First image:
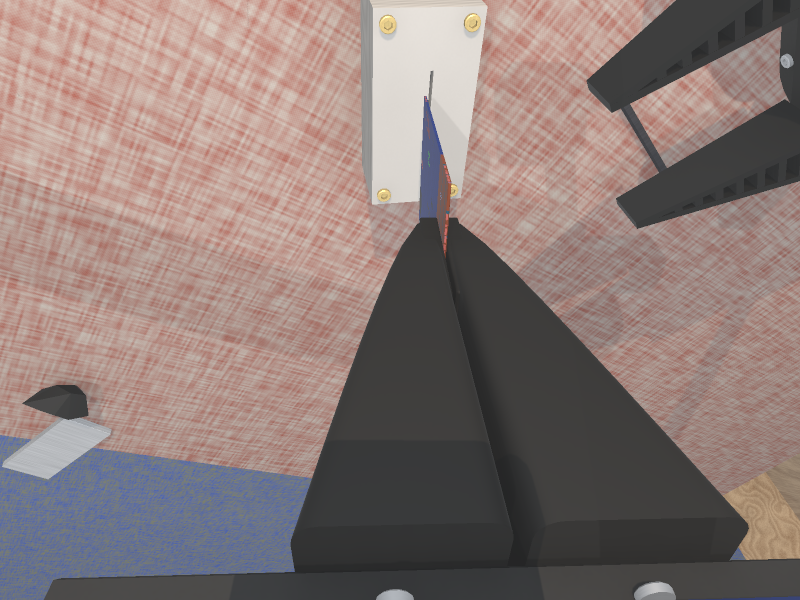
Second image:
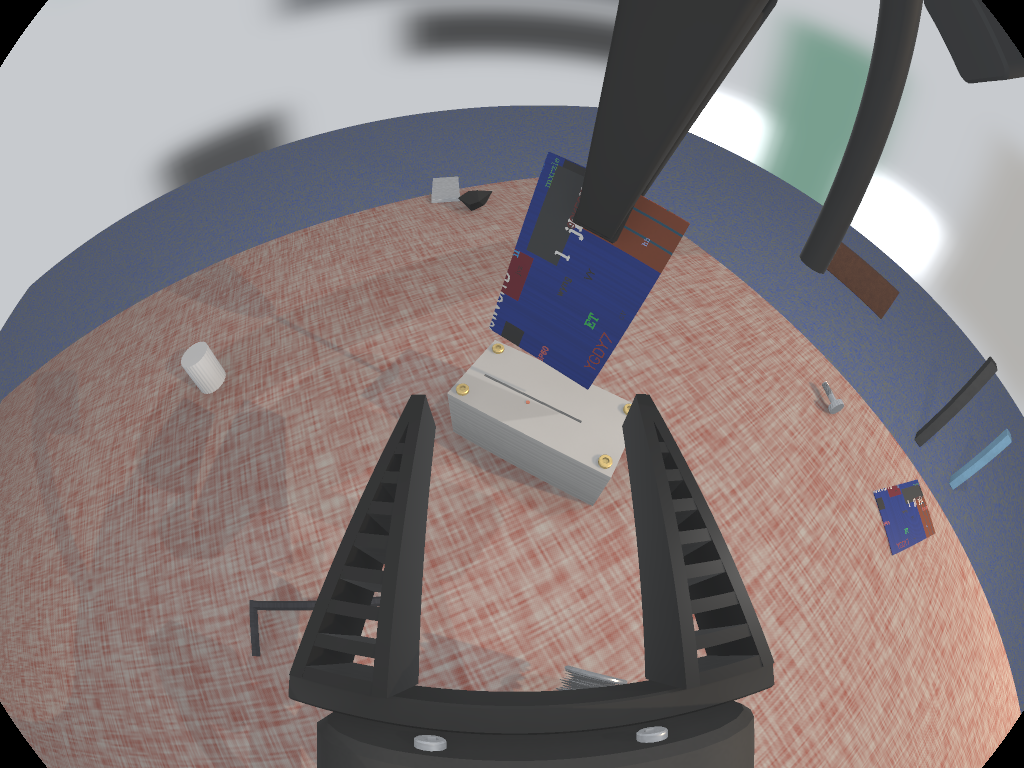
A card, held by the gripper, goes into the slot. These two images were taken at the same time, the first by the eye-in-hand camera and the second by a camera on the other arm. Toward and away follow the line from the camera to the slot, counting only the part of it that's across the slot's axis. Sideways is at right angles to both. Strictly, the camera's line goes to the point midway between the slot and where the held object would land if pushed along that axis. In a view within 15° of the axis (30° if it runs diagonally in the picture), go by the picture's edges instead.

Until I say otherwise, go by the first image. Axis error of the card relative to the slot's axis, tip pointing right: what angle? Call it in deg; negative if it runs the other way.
4
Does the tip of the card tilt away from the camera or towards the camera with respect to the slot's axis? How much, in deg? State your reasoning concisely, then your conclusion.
Tip at (422, 162)
50 mm back along its center line: (432, 216)
If it were straight, that would be at (452, 237)
The difference has a component of 24.7 px towards the camera
At about 2.2 px/mm, that's 24.7 / 2.2 = 11.2 mm
Its rear end leans asin(11.2 / 50) = 13° that way, so its tip points away from the camera
Answer: Away, 13°
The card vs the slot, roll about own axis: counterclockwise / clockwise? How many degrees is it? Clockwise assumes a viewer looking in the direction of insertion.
0°
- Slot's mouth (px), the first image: (427, 132)
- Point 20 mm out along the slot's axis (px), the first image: (437, 156)
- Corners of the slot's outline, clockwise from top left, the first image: (430, 73), (433, 73), (424, 183), (421, 183)
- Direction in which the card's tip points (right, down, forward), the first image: [-0.04, -0.57, 0.82]
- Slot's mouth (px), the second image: (531, 397)
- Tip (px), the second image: (537, 358)
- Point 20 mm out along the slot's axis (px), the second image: (535, 370)
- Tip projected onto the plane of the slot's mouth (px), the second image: (533, 386)
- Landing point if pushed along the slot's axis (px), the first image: (412, 137)
